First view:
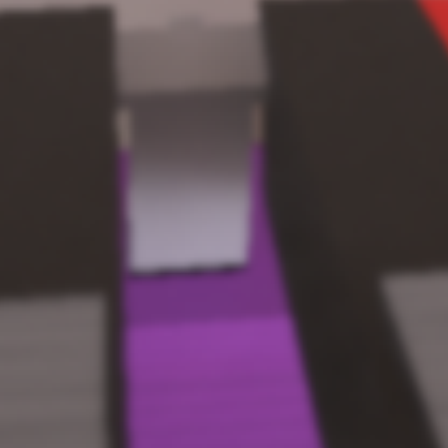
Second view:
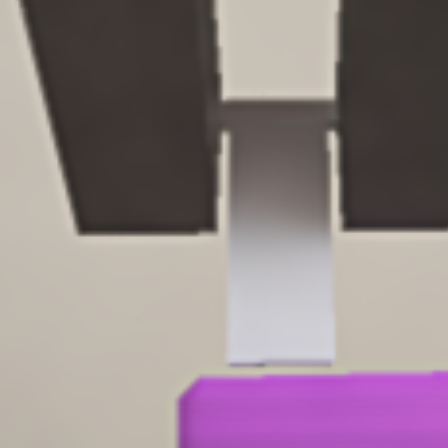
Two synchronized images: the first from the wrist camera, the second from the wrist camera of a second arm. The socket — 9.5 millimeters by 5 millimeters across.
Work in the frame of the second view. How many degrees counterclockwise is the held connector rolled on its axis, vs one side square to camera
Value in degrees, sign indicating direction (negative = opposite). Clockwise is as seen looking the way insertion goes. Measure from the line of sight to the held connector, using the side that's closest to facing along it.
-0.4

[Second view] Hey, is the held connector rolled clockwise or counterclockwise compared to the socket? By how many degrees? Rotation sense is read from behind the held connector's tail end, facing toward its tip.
0.0°

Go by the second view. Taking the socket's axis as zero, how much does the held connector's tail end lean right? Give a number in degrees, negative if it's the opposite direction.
-0.3
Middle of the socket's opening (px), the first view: (186, 243)
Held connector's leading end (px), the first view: (186, 238)
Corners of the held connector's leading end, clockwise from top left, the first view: (130, 214), (238, 207), (245, 264), (132, 271)
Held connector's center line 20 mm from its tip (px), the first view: (189, 84)
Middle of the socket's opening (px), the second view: (281, 375)
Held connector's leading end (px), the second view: (281, 365)
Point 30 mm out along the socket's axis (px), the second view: (279, 44)
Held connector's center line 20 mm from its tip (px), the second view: (279, 139)
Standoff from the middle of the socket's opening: 1 mm
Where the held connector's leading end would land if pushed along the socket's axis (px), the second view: (281, 375)
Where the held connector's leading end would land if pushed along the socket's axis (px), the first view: (186, 244)
